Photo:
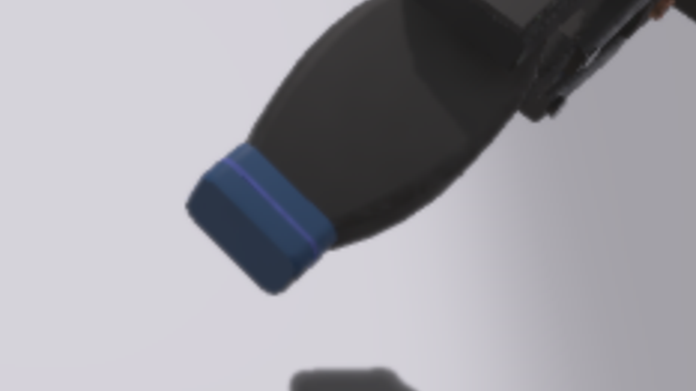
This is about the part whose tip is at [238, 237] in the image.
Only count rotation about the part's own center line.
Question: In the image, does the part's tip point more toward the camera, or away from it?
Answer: toward

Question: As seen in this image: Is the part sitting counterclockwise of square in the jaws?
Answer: no

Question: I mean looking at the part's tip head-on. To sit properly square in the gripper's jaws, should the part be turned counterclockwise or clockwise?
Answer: counterclockwise

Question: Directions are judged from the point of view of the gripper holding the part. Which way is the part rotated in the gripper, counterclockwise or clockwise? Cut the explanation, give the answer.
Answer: counterclockwise
